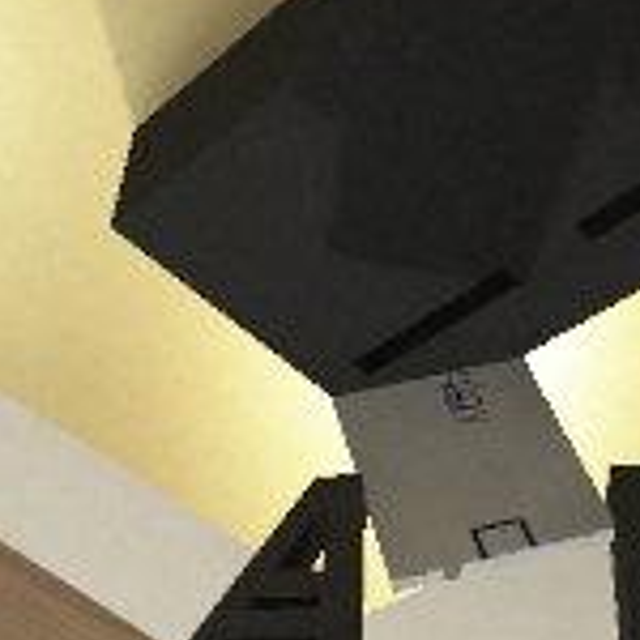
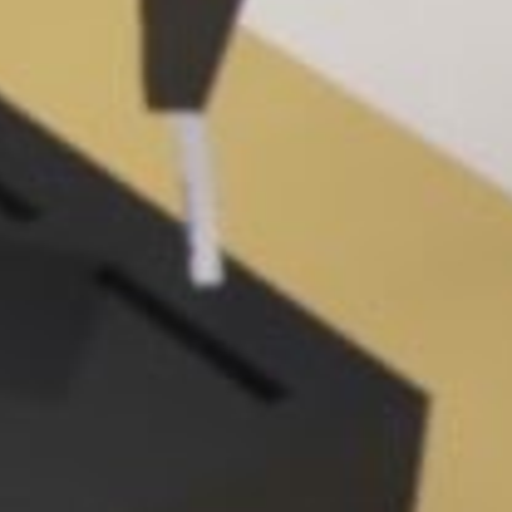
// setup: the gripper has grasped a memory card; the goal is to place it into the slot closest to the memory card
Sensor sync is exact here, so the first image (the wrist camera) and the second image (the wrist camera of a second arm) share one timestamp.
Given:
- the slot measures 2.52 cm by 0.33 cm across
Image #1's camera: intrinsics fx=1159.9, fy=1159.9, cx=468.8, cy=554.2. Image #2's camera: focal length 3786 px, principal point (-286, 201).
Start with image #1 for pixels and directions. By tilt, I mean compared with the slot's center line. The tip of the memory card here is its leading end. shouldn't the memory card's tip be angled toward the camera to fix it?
yes

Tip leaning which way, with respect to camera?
Away from the camera.

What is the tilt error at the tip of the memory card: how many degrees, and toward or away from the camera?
11° away from the camera

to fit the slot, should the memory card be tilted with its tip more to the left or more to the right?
right

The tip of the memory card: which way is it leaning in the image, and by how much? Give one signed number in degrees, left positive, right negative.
15°

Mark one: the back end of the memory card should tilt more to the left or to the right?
left

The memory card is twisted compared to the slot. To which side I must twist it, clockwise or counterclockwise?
Counterclockwise
